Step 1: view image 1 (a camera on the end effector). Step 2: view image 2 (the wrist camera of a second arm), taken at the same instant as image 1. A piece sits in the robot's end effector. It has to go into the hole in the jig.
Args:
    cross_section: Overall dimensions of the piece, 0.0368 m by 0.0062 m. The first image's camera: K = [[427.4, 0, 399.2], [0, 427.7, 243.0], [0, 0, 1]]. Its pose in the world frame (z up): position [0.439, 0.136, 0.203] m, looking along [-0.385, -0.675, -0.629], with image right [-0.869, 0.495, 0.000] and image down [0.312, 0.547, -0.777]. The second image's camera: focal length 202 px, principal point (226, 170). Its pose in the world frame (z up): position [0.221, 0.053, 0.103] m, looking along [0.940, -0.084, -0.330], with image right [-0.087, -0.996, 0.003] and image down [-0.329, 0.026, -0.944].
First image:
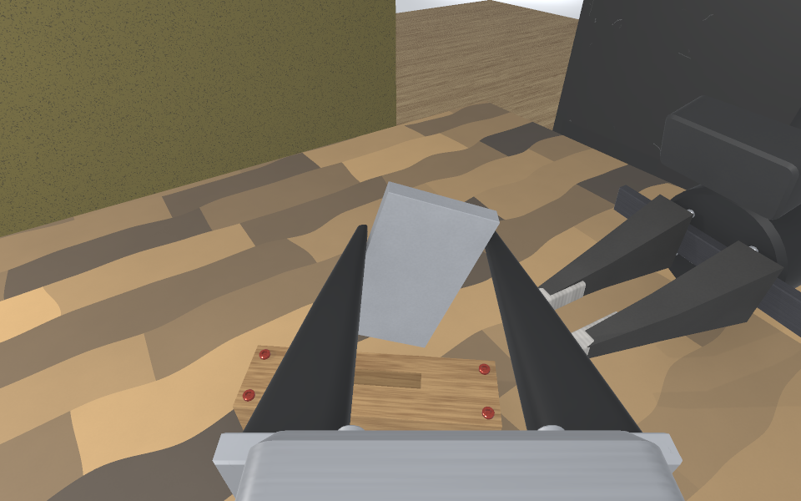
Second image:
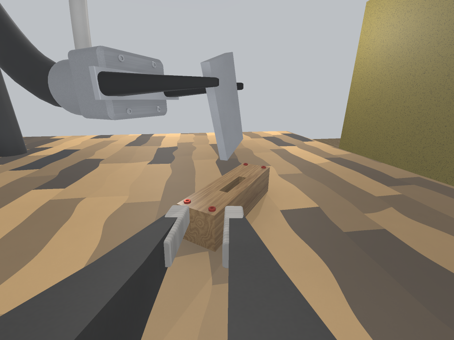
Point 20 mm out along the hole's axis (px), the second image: (234, 162)
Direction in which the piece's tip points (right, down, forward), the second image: [0.15, 0.81, 0.56]
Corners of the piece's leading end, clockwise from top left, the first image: (339, 318), (423, 335), (424, 348), (337, 330)
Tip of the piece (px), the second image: (232, 148)
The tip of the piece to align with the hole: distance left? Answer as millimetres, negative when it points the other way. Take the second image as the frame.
-2
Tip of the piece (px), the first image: (382, 333)
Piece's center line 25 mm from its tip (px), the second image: (228, 121)
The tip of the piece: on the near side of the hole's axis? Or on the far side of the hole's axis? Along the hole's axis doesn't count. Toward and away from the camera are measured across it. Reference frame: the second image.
Near side
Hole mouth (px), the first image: (379, 378)
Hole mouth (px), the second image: (233, 183)
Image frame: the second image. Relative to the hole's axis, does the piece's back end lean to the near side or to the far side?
Near side
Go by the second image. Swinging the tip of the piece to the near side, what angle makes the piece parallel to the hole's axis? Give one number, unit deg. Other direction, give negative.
16
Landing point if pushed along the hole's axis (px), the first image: (384, 379)
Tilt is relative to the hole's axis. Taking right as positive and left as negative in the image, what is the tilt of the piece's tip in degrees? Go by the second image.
8°
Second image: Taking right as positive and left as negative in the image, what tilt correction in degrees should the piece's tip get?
-8°
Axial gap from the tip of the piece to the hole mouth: 33 mm
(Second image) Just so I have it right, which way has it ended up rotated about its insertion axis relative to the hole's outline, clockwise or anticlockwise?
Anticlockwise
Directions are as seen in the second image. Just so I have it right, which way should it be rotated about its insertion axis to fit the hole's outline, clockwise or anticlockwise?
Clockwise
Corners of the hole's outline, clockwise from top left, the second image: (219, 190), (239, 176), (246, 177), (227, 192)
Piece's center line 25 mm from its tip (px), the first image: (400, 294)
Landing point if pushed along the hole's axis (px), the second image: (232, 184)
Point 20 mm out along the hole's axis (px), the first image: (377, 351)
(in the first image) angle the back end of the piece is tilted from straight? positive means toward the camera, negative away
+3°
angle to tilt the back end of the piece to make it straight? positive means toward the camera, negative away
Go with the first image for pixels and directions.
-3°
